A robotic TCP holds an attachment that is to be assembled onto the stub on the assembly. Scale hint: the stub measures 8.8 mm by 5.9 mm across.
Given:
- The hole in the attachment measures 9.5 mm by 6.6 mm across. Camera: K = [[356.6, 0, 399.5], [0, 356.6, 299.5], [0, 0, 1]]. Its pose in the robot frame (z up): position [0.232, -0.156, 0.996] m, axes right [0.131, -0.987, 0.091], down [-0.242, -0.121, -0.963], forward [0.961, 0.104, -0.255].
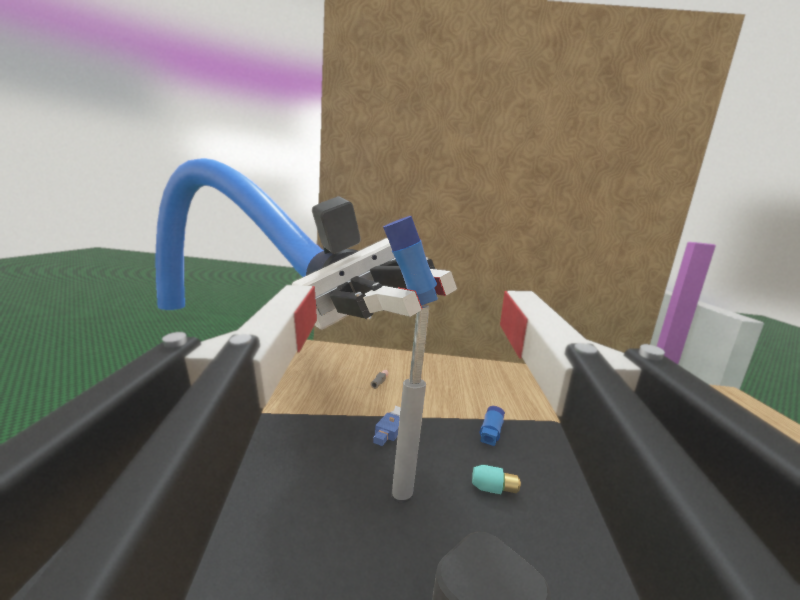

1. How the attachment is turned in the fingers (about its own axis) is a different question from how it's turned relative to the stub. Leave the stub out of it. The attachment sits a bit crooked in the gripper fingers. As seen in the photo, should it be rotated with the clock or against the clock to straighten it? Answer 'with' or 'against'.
against
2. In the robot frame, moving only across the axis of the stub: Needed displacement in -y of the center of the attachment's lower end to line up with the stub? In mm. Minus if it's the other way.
-2.1
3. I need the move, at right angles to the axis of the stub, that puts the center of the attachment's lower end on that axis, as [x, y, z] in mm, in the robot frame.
[1.0, 2.1, 0.0]
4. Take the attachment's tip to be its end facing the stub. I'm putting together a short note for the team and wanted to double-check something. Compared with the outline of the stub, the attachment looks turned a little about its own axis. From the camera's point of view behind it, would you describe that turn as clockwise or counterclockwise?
Clockwise
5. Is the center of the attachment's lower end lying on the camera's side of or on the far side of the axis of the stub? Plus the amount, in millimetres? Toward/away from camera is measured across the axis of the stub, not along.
Unclear from this view: somewhere between 7.0 mm to the camera's side and 4.0 mm to the far side. A closer look or another angle would help.
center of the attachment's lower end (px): (427, 300)
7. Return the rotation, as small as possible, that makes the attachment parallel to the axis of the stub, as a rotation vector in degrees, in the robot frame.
[25, 7, 0]
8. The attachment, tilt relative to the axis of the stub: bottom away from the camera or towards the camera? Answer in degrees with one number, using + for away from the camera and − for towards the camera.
+7
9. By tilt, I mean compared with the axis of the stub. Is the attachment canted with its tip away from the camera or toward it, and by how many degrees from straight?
Tip away from the camera, 7°
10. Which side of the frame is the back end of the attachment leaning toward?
Left
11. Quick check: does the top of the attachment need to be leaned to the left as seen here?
No.
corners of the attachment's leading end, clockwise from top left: (416, 301), (436, 294), (437, 300), (417, 307)
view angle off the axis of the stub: 75°
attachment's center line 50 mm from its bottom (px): (399, 228)
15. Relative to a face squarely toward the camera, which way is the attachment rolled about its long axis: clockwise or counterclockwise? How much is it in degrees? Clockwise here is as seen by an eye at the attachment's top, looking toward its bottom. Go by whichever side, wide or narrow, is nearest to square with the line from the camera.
clockwise, 5°
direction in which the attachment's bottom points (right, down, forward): [0.36, 0.88, 0.30]
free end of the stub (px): (423, 305)
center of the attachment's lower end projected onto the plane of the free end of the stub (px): (426, 306)
